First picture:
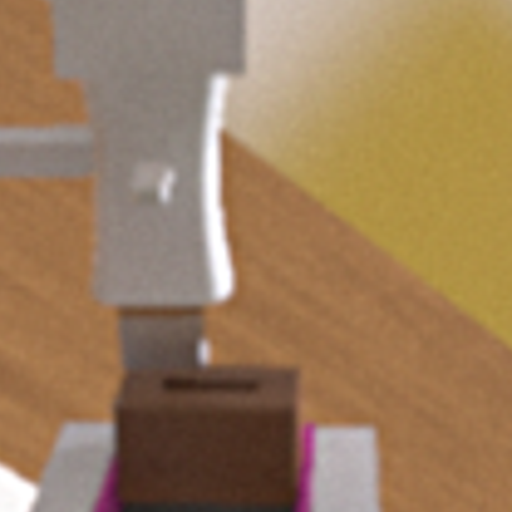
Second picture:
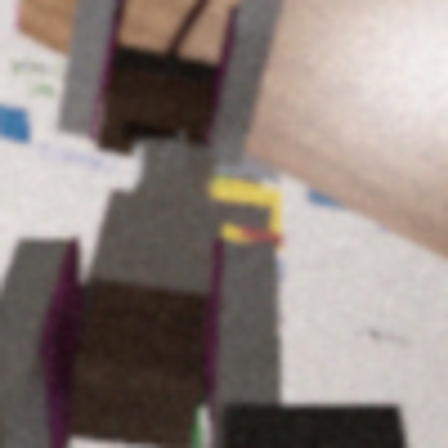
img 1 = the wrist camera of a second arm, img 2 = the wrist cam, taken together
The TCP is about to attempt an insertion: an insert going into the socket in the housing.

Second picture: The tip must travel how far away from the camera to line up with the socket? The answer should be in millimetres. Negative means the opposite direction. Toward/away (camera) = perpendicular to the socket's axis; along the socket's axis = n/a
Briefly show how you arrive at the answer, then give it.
The second picture: tip at (177, 148), socket at (151, 133)
The first picture: tip at (163, 365), socket at (209, 384)
Let g be the gap along the axis, d the offset away from the second picture's camera, and s the offset to the right in the second picture
s ≈ 5.1 mm
In the second picture it looks 1.8 mm out along the axis: 0.5 g + 0.87 d - 0.02 s = 1.8
In the first picture it looks 2.2 mm out along the axis: 0.93 g + 0.38 d + 0.03 s = 2.2
Solving: g = 1.7 mm, d = 1.2 mm
Final answer: -1.2

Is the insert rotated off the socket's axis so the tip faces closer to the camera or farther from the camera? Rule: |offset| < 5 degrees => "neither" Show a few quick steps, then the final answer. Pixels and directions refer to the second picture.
Tip at (177, 148)
50 mm back along its center line: (157, 264)
If it were straight, that would be at (151, 315)
The difference has a component of 48.0 px closer to the camera
At about 5.42 px/mm, that's 48.0 / 5.42 = 8.9 mm
Its tail end leans asin(8.9 / 50) = 10° that way, so its tip points farther from the camera
Final answer: Farther

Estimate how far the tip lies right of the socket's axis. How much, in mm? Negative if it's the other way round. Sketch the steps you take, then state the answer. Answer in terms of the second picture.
Tip at (177, 148), socket at (151, 133)
Gap along the axis ≈ 1.7 mm
Pushed straight in, it lands at (177, 144)
Its miss has a component of 27.9 px right
Scale that way ≈ 5.43 px/mm
Offset = 27.9 / 5.43 = 5.1 mm
Final answer: +5.1
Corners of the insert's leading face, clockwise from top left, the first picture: (124, 362), (203, 361), (203, 369), (123, 370)
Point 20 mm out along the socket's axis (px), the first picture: (206, 207)
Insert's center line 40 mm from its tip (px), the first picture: (152, 14)
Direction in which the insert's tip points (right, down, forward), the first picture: [-0.05, 0.84, 0.54]
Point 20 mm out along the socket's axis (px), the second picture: (140, 191)
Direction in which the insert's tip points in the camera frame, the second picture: [-0.04, -0.38, 0.92]
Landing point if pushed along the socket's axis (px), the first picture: (164, 380)
